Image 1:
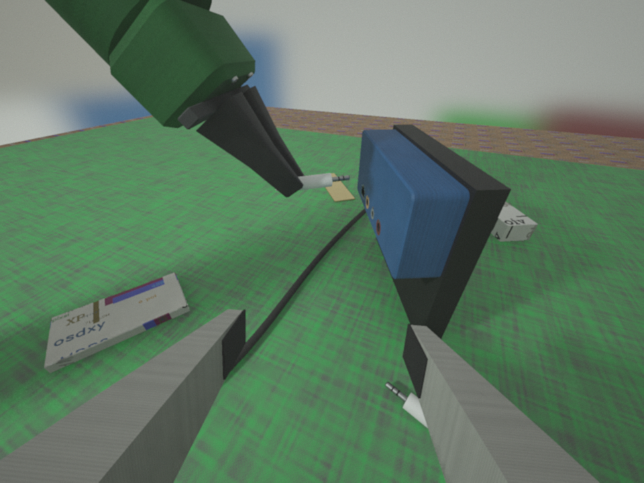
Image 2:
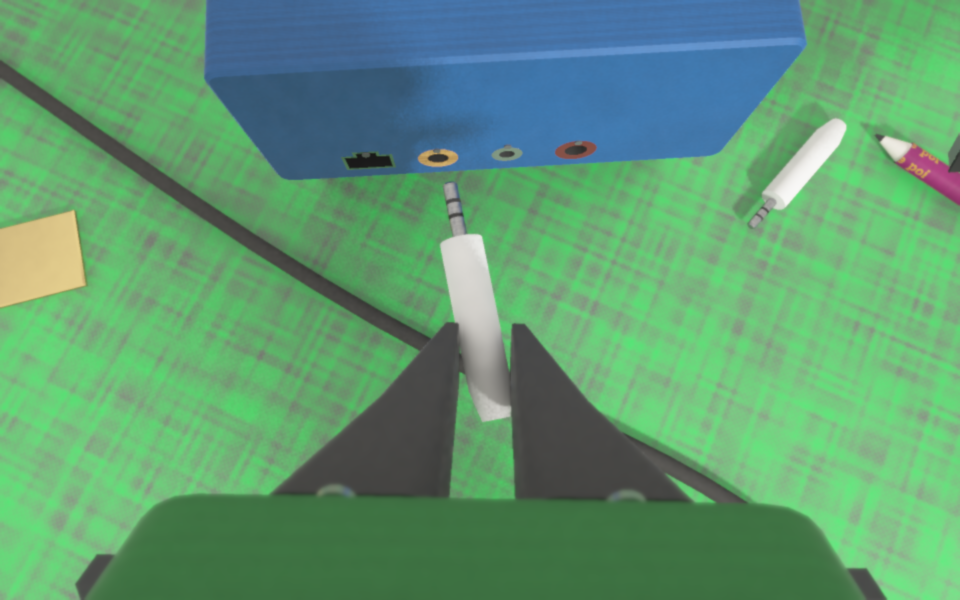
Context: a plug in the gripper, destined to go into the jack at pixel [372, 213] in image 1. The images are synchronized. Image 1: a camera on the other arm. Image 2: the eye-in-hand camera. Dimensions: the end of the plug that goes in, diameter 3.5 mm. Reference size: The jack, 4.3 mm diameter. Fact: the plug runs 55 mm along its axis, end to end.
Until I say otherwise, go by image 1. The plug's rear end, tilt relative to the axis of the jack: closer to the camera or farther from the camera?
Closer

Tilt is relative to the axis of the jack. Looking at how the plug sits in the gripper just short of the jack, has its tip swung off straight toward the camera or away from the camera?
Its tip has swung 6° away from the camera.

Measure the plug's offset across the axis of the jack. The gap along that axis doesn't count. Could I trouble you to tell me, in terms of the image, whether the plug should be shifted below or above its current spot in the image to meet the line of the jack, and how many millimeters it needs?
Below, 27.0 mm

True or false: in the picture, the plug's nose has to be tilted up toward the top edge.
False

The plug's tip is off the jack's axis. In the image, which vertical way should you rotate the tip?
Down

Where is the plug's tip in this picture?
(349, 177)

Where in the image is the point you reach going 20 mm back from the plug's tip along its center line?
(322, 180)

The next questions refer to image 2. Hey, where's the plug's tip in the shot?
(449, 183)

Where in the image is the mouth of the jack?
(507, 154)

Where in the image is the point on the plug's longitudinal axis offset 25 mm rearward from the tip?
(470, 287)

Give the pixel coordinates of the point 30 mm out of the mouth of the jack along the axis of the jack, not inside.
(514, 260)

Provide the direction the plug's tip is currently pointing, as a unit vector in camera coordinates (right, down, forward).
[-0.20, -0.97, 0.15]

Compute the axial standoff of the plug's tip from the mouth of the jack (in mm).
16.8

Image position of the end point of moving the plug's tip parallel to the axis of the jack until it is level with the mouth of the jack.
(445, 116)

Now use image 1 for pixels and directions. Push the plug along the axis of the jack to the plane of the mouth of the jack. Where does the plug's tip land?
(371, 177)

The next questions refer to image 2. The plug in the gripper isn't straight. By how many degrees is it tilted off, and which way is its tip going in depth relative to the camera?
3°, tip toward the camera
